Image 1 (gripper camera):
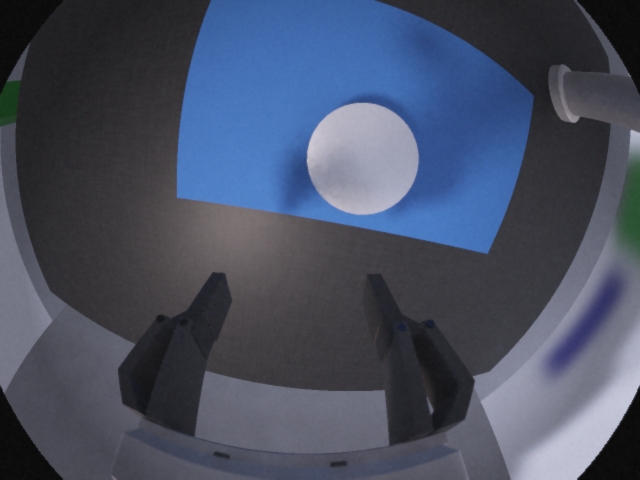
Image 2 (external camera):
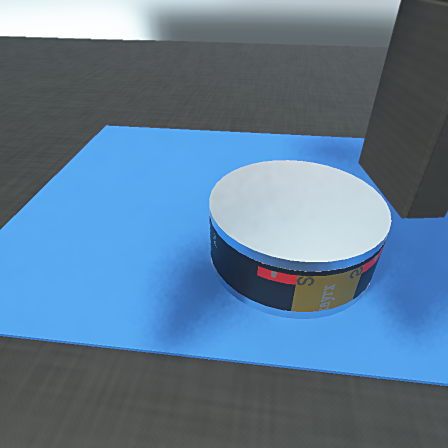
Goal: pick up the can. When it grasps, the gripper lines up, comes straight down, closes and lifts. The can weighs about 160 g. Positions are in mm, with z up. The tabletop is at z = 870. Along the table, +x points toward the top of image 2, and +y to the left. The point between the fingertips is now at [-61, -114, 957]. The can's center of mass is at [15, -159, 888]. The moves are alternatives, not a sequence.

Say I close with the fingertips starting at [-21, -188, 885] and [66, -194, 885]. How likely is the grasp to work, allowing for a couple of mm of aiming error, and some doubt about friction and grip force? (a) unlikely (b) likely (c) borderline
a

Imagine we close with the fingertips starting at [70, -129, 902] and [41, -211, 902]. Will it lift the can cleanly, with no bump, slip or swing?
No

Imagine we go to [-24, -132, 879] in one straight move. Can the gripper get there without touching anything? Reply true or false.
false

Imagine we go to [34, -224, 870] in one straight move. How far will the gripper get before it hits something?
About 102 mm

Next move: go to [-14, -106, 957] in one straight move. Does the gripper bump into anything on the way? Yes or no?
No

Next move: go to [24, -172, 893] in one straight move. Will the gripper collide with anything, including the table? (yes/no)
yes
